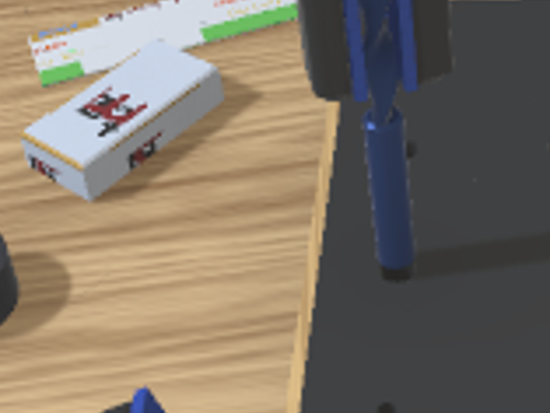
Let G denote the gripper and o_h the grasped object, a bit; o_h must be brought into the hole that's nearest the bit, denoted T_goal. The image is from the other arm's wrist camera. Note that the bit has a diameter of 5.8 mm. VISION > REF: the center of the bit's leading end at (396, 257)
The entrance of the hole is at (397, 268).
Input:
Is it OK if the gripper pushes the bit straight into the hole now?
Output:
Yes. It's lined up and straight, so push it straight in.

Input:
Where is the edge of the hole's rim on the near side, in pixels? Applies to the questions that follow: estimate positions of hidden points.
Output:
(399, 282)

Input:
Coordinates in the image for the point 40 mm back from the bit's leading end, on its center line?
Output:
(375, 46)

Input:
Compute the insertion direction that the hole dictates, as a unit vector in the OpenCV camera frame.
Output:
[0.10, 0.79, 0.61]

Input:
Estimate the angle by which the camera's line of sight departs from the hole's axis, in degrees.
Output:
45 degrees

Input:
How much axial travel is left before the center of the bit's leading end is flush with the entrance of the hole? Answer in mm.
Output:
2.2 mm

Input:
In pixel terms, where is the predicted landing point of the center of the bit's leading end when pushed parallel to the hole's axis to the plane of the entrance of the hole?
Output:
(397, 268)
